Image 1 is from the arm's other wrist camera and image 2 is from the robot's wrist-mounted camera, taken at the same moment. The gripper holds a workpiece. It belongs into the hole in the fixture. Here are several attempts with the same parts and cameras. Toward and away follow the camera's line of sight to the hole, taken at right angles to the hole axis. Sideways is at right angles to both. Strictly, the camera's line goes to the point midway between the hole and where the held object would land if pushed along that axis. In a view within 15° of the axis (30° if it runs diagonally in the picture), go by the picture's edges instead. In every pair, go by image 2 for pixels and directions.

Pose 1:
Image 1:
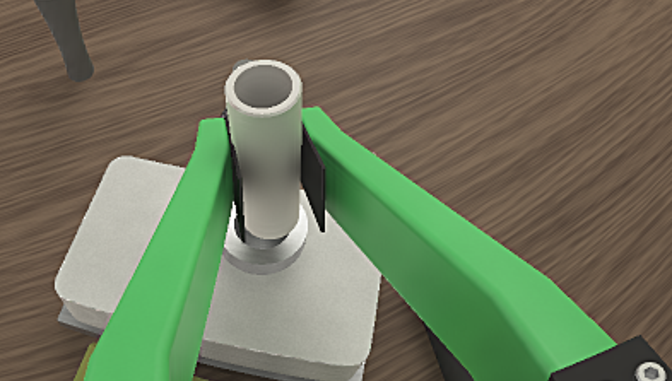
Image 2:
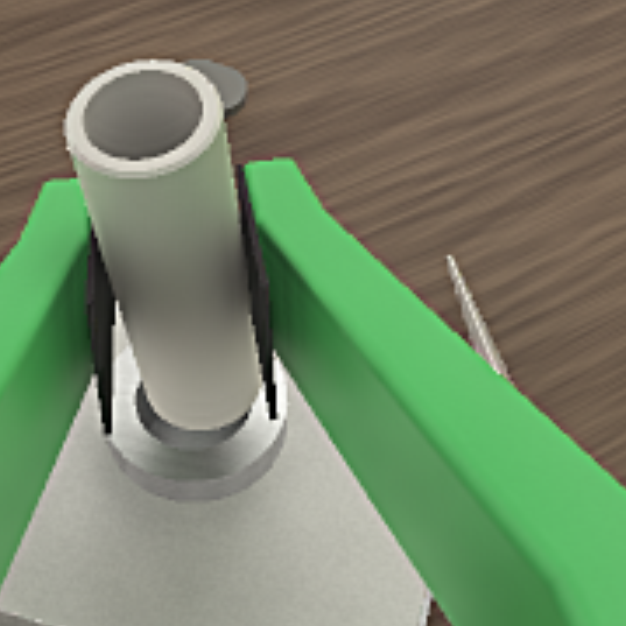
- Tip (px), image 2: [203, 378]
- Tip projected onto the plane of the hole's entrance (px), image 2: [206, 410]
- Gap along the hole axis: 11 mm

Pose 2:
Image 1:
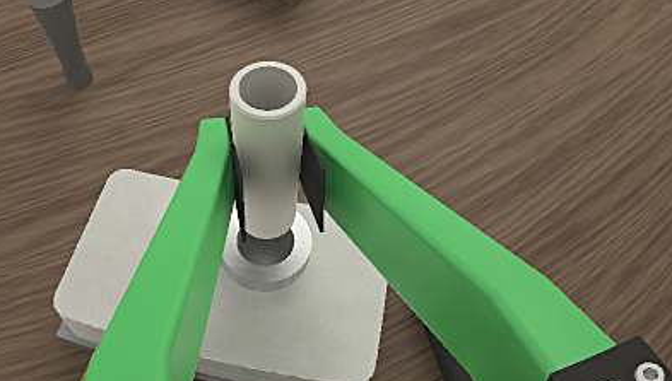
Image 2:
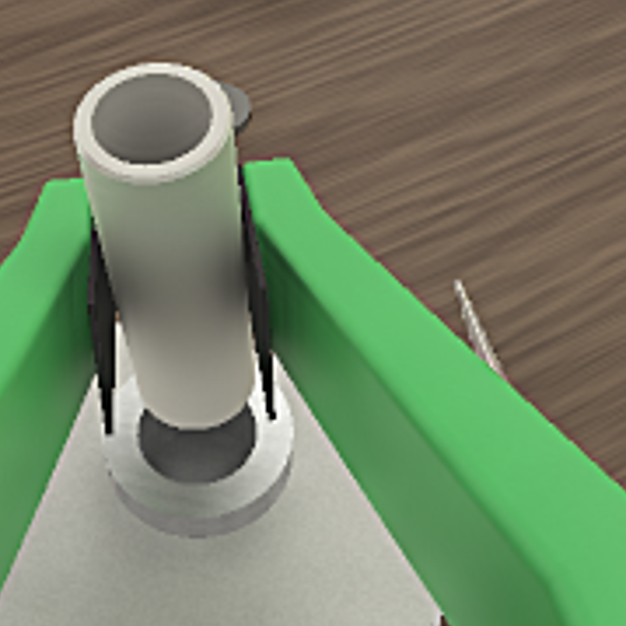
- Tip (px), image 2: [196, 376]
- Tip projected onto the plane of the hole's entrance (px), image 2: [199, 406]
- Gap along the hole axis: 10 mm

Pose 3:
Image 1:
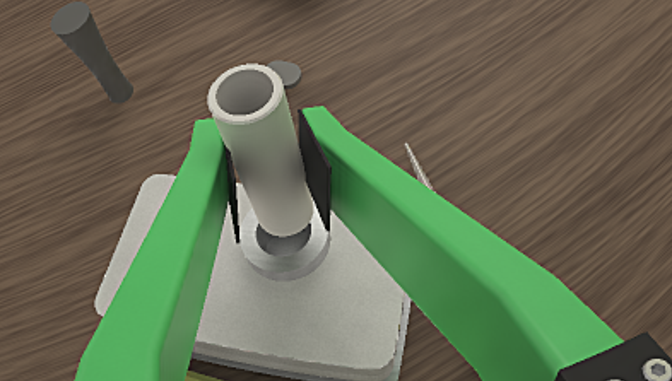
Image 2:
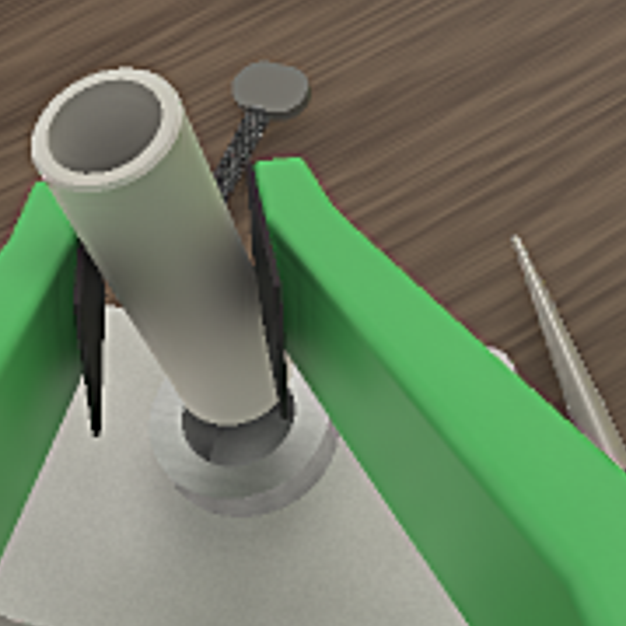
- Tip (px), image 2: [234, 371]
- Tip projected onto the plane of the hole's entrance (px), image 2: [254, 410]
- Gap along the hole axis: 14 mm

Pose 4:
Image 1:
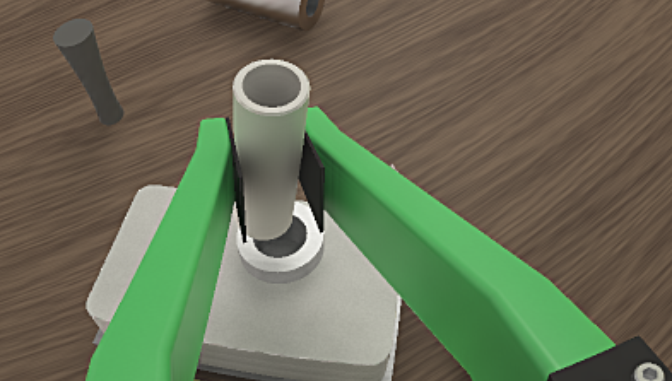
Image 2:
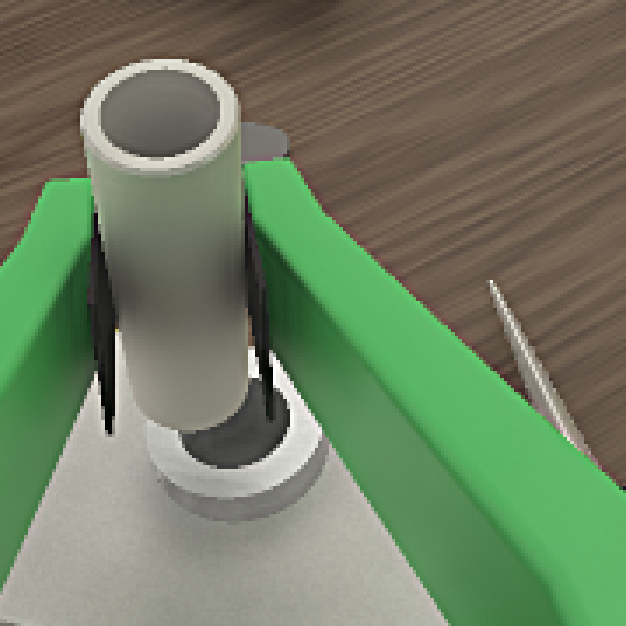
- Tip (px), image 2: [189, 379]
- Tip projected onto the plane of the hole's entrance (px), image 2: [210, 445]
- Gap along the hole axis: 20 mm

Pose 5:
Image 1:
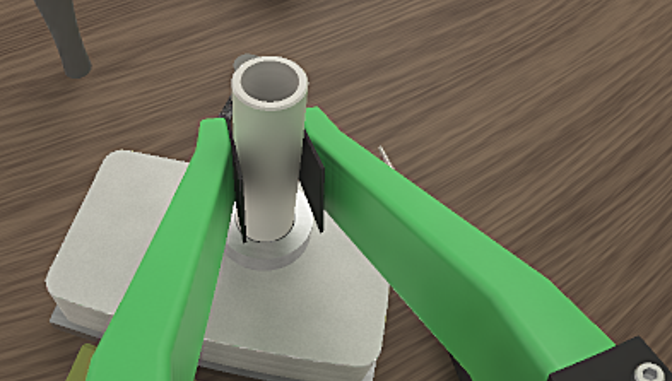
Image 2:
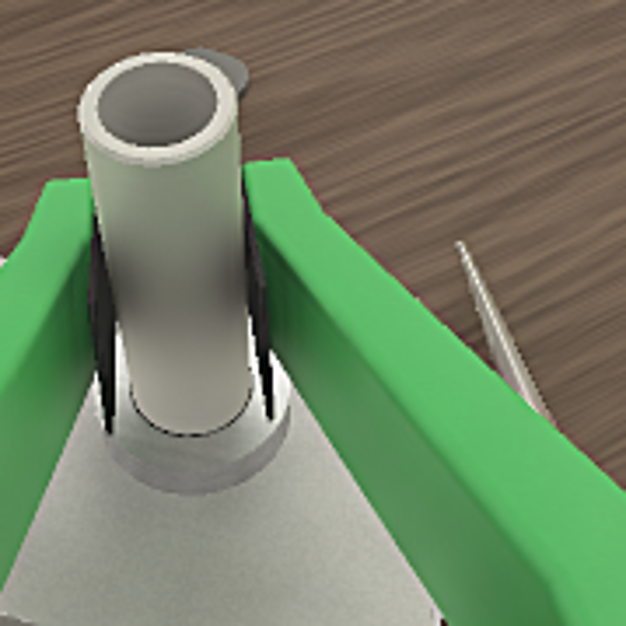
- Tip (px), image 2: [191, 383]
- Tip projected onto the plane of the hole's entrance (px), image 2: [191, 383]
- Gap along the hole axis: 0 mm
